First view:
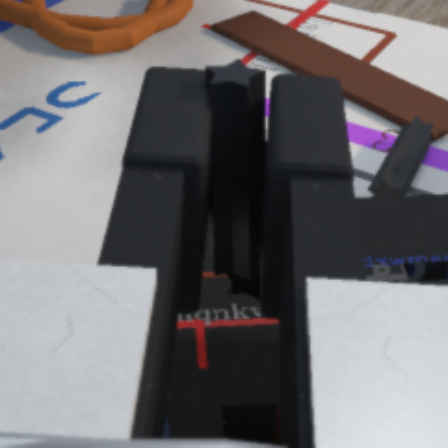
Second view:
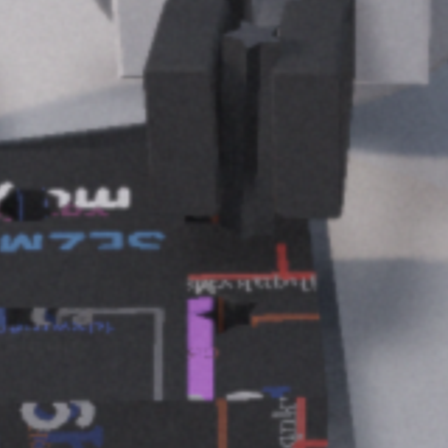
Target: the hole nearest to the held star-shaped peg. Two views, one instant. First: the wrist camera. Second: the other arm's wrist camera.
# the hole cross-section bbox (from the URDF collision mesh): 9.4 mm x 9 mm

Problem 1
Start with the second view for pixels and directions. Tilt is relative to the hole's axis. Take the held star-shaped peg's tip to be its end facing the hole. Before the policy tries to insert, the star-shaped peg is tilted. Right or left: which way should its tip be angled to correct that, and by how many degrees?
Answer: Right, 2 degrees
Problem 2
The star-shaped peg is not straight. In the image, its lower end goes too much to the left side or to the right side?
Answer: left
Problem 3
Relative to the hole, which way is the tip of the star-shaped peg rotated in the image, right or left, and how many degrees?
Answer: Left, 2 degrees
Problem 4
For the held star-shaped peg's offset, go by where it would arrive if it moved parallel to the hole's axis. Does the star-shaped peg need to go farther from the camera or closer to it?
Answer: Closer to the camera, by 8 mm.
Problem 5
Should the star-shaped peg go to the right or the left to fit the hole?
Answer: It should go to the left.
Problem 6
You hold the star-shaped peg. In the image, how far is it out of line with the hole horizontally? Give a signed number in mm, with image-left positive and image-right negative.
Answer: -3 mm
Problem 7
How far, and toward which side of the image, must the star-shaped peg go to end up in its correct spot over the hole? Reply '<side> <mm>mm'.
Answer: left 3mm
